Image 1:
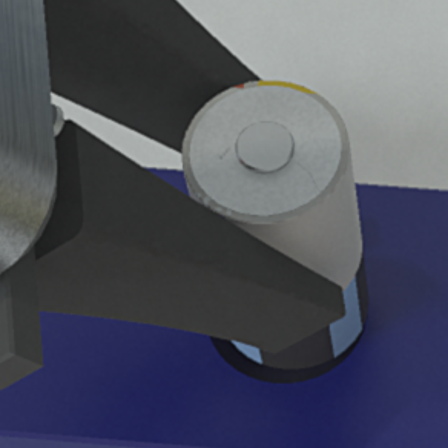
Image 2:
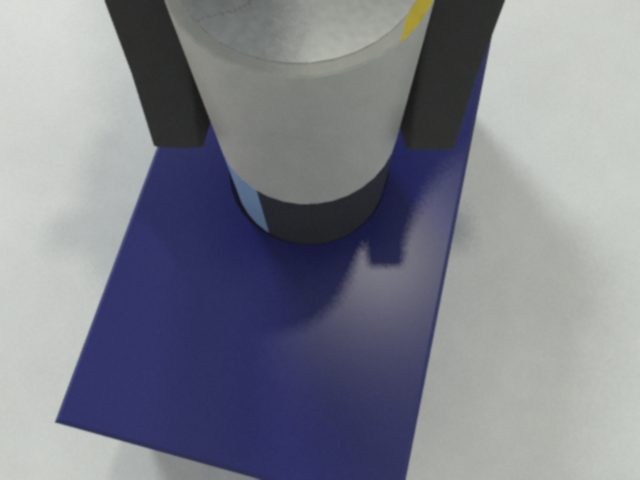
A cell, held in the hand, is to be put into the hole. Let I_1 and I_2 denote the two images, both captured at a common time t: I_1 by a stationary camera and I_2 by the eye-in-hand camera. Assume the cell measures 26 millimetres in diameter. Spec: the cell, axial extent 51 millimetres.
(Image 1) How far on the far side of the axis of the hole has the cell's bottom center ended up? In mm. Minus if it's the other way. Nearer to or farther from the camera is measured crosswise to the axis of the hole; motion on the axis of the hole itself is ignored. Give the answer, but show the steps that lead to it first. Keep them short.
Image 1: bottom at (294, 303), hole at (286, 310)
Image 2: bottom at (310, 173), hole at (308, 169)
Let g be the gap along the axis, d the offset away from image 1's camera, and s the offset to the right in image 1
s ≈ 1.6 mm
In image 1 it looks 1.0 mm out along the axis: 0.48 g + 0.88 d = 1.0
In image 2 it looks 0.2 mm across the axis (right is positive): 1.0 d = 0.2
Solving: g = 1.7 mm, d = 0.2 mm
Answer: 0.2
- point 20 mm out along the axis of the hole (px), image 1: (275, 254)
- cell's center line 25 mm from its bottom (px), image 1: (281, 231)
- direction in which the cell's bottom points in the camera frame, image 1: [0.02, 0.41, 0.91]
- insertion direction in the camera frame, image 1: [0.02, 0.41, 0.91]
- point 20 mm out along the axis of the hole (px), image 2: (305, 112)
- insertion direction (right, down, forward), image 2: [0.00, 0.29, 0.96]
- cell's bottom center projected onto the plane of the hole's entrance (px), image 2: (310, 177)
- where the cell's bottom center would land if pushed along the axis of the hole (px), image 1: (295, 308)
